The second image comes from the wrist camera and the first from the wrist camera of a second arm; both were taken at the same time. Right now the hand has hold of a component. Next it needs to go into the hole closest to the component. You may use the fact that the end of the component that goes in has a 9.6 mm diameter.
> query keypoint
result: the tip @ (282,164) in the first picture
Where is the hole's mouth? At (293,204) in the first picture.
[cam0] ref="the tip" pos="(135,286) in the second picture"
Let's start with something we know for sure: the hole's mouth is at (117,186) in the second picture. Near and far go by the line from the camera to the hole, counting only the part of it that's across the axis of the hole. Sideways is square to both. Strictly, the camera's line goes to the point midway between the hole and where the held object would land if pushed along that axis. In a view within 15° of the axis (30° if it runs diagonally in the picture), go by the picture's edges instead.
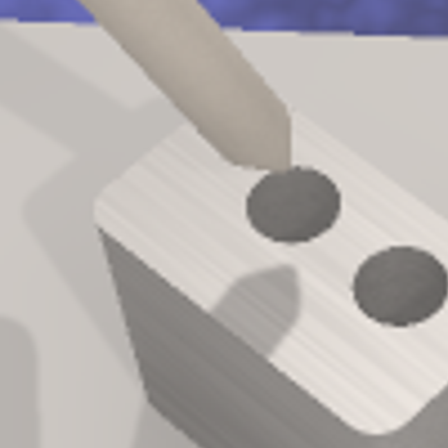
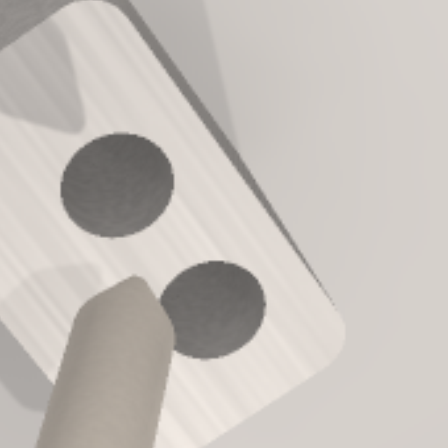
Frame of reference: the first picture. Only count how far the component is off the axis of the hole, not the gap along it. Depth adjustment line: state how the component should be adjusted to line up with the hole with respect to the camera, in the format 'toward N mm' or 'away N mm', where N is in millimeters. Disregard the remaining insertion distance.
away 4.2 mm
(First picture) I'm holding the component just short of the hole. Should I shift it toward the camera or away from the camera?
I should shift it away from the camera.
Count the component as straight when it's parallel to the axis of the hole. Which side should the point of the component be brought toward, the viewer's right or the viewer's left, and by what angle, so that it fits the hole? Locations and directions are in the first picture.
The viewer's left, 18.6°
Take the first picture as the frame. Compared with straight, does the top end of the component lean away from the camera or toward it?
toward
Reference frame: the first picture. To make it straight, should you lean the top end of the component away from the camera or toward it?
away
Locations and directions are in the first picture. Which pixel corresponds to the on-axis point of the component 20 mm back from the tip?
(211,82)
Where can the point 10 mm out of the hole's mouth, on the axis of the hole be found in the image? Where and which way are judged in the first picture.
(285,156)
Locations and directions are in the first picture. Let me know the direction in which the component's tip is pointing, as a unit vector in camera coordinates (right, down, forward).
[0.29, 0.38, 0.88]
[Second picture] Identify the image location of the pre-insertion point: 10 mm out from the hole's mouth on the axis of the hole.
(136,228)
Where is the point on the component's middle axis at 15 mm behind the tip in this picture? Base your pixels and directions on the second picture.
(113,373)
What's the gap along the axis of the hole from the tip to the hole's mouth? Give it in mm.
14.2 mm
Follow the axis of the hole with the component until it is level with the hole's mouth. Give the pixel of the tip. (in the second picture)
(109,222)
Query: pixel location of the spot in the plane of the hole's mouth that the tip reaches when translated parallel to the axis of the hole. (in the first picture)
(293,232)
